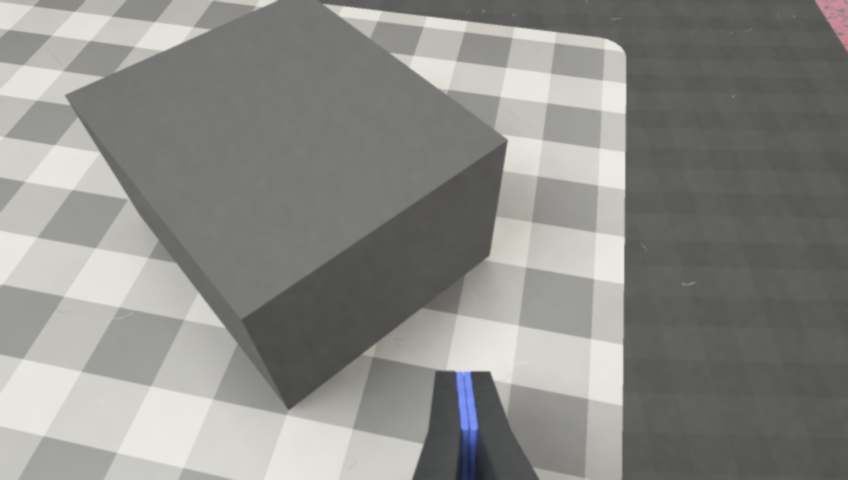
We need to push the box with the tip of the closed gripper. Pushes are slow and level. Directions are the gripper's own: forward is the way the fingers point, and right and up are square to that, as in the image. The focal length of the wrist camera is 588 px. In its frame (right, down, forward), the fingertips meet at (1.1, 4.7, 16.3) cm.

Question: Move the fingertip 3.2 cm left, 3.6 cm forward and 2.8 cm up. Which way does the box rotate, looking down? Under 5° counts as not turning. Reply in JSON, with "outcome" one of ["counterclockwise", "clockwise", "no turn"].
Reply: {"outcome": "no turn"}
